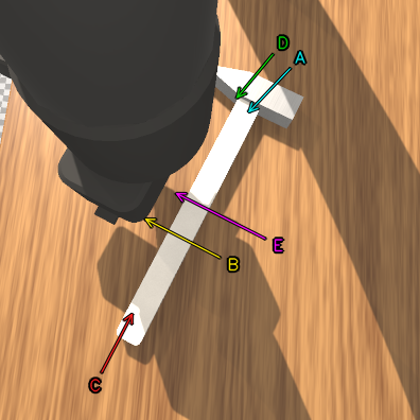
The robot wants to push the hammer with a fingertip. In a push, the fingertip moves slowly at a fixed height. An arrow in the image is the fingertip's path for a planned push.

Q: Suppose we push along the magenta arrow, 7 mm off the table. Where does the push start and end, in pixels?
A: From [265, 238] to [176, 193]

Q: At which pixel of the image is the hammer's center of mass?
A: [248, 111]

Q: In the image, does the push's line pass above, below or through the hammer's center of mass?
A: Below it

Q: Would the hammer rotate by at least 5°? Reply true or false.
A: true
